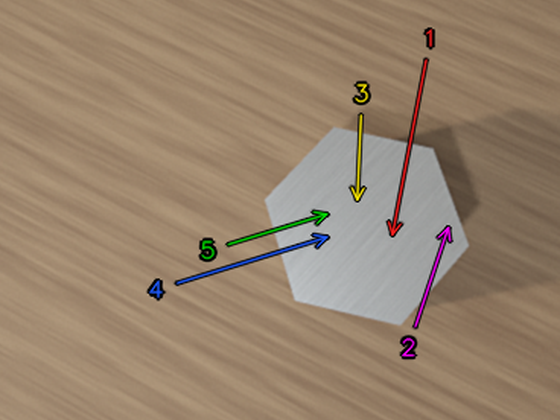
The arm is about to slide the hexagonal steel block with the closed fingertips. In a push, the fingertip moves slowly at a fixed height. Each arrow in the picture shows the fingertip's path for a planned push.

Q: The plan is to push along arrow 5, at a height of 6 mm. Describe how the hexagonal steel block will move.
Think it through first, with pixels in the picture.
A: The push goes from (227, 244) to (326, 214).
In the picture, it goes mostly right.
The center of mass is at (358, 228). Projected to the push's height, it's at (354, 232).
The push's line passes above the center of mass.
Pushing right, above the center of mass, turns it clockwise.
Answer: It slides, and turns clockwise by about 30° (seen from above).
